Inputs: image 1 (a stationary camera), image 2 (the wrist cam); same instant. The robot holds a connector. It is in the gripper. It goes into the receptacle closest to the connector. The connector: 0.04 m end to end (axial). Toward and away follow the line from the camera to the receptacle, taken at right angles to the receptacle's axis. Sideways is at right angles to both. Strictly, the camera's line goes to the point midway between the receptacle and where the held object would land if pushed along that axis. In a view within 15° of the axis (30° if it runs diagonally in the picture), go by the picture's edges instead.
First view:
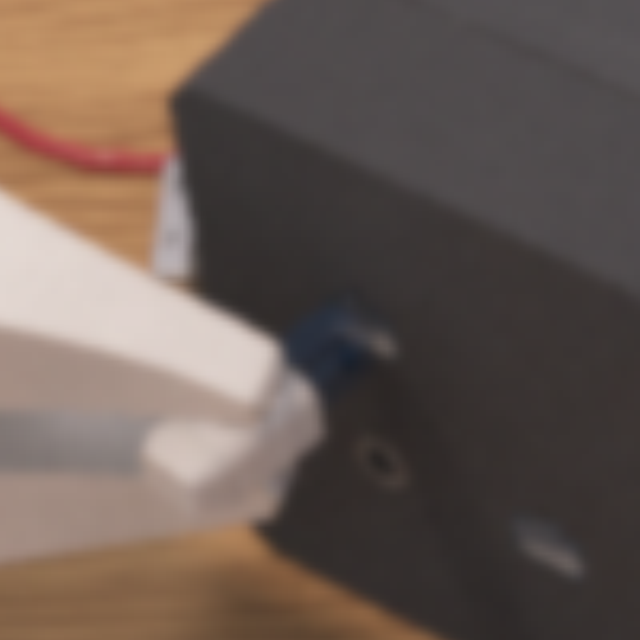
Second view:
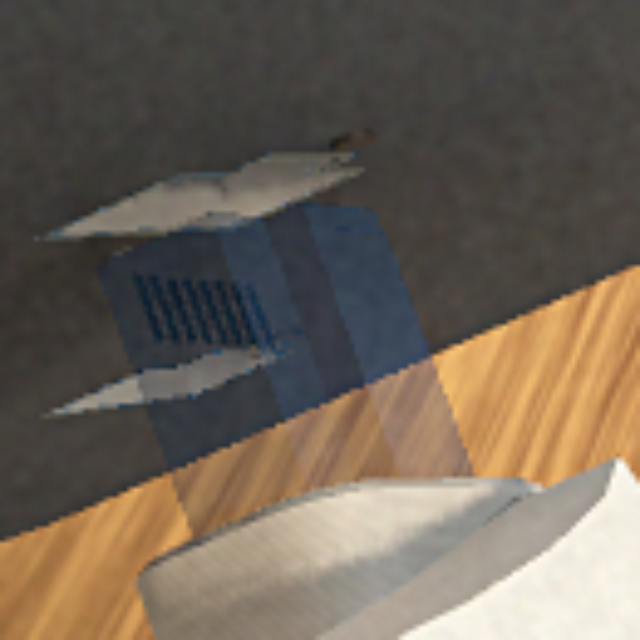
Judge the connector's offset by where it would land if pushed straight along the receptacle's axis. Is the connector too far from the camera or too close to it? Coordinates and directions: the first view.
Too close to the camera, by 0.7 mm.

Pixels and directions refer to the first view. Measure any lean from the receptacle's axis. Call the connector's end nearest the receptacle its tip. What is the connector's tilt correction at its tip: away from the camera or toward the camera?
The tip needs 4° away from the camera.

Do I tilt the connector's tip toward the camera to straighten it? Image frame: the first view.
No.

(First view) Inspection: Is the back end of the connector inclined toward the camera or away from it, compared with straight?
The back end is inclined 4° away from the camera.

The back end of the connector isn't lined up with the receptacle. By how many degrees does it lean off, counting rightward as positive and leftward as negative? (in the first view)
-6°

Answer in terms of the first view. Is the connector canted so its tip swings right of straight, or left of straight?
Right

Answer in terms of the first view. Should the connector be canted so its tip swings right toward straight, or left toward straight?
Left
